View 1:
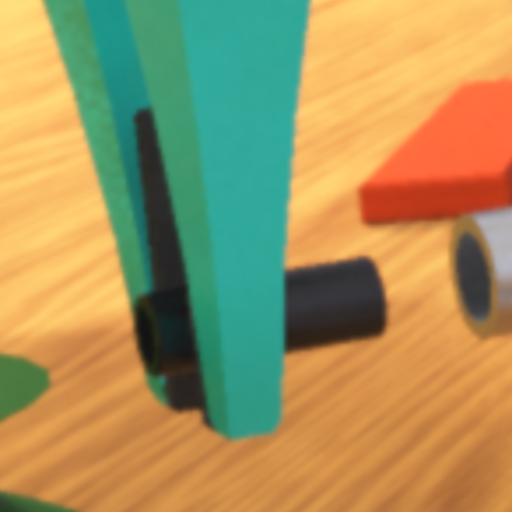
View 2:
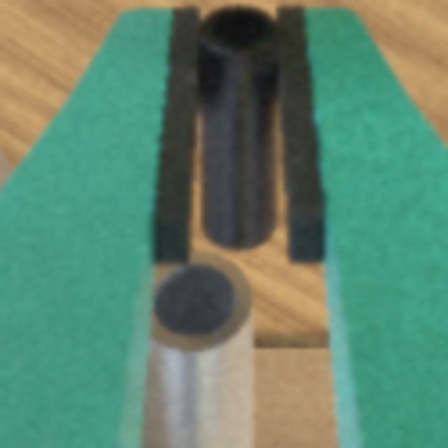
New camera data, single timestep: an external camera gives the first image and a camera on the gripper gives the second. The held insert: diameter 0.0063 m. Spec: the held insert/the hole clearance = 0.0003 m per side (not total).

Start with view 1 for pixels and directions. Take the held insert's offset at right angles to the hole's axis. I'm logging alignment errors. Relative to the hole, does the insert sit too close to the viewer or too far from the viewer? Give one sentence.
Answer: It sits too far from the viewer.
